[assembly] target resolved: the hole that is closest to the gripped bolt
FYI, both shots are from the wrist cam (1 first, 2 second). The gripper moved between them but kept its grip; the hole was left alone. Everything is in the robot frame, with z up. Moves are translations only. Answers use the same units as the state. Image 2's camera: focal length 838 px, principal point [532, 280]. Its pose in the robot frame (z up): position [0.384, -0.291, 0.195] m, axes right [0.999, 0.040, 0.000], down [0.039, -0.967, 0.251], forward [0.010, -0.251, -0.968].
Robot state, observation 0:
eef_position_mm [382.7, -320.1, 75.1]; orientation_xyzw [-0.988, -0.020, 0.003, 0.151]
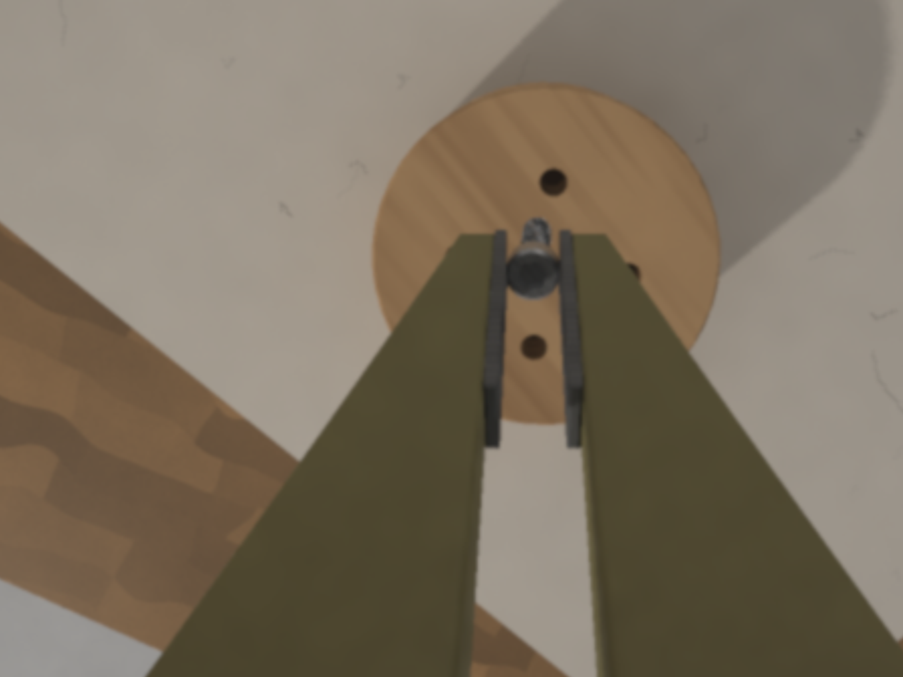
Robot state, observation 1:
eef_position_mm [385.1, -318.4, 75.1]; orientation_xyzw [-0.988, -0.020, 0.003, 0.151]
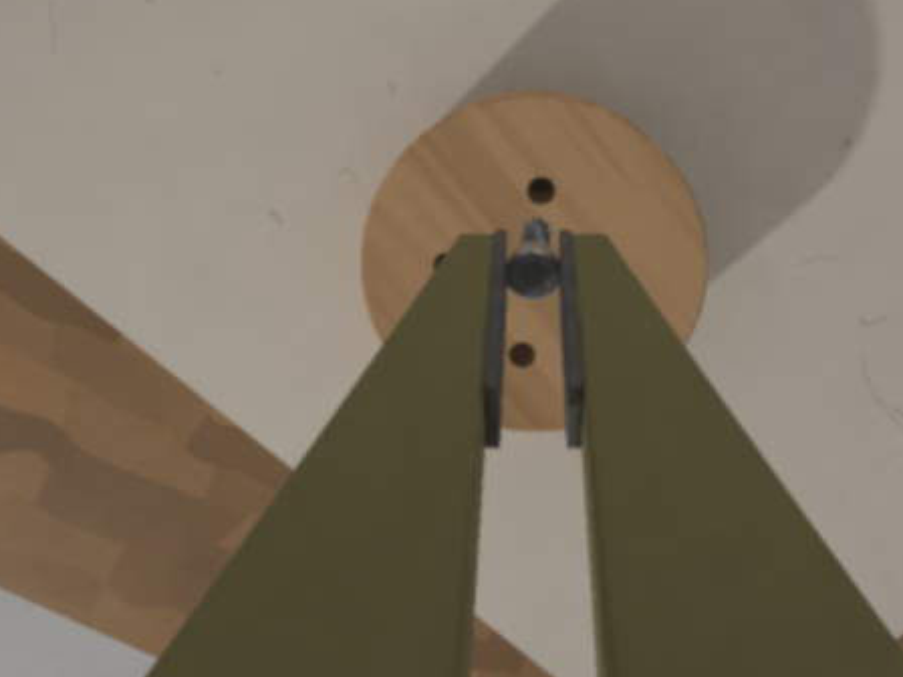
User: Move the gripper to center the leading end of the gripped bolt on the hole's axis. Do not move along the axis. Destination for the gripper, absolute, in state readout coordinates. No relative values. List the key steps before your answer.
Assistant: Now at [385.1, -318.4, 75.1]
Move by [0.8, 3.5, 0.0]
x: 385.1 + 0.8 = 385.9
y: -318.4 + 3.5 = -314.9
z: 75.1 + 0.0 = 75.1
=> [385.9, -314.9, 75.1]

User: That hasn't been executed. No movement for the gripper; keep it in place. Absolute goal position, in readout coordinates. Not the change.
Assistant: [385.1, -318.4, 75.1]
